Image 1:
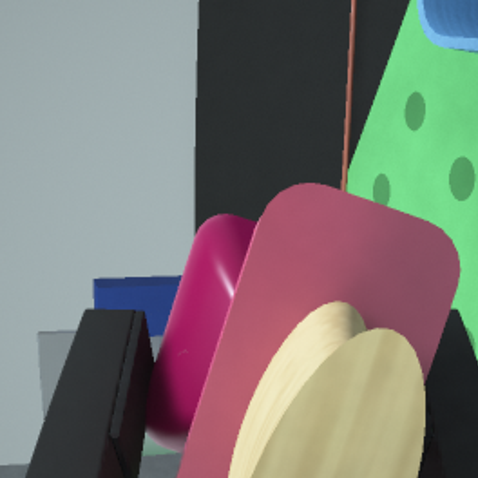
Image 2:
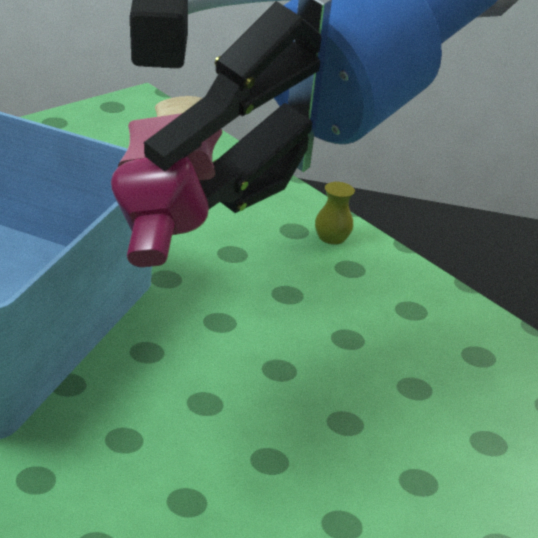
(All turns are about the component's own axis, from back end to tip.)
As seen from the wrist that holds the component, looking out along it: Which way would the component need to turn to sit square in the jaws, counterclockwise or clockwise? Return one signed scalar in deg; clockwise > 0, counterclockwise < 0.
-18

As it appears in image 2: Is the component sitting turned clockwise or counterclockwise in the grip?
counterclockwise

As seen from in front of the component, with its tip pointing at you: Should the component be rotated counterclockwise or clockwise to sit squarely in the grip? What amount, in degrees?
clockwise, 18°

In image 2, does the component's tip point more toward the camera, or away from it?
toward
